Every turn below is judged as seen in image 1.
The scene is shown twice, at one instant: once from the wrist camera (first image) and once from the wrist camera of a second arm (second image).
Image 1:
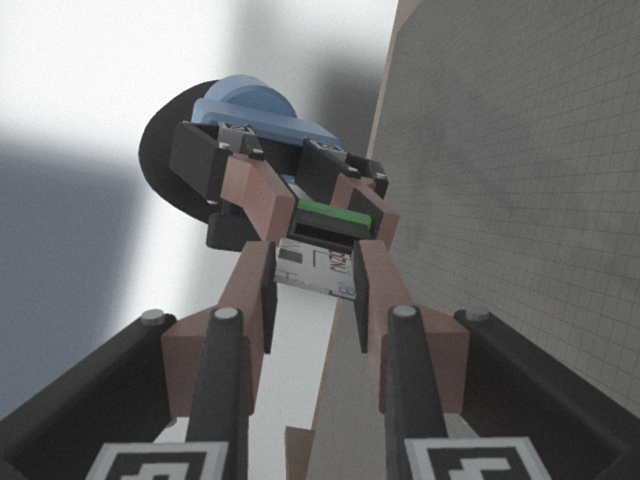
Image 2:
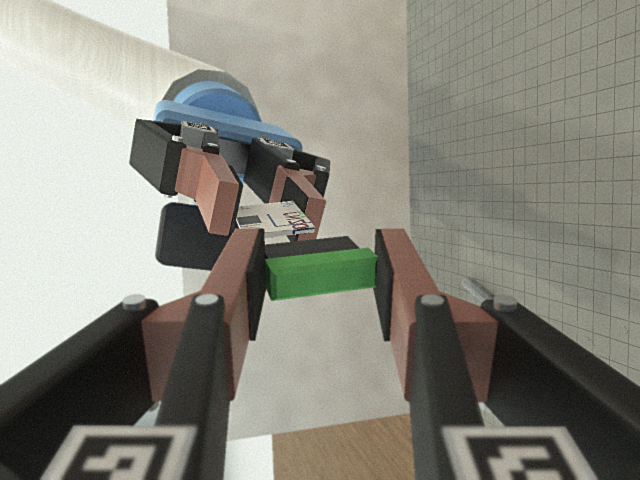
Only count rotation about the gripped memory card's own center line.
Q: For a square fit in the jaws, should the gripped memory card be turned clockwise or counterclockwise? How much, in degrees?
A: 16.4° counterclockwise
